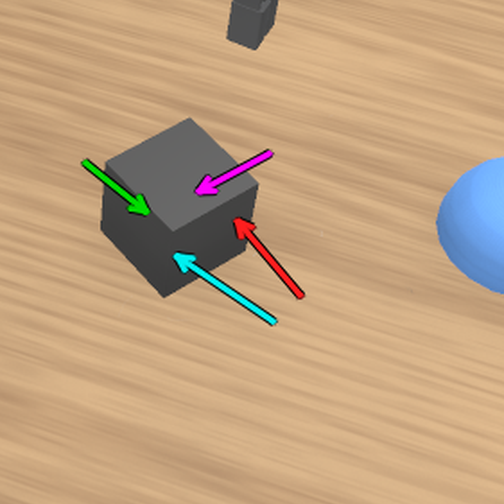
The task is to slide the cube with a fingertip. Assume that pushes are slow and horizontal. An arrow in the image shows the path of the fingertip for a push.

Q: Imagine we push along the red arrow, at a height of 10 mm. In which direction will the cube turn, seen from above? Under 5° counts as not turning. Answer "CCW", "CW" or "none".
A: CCW
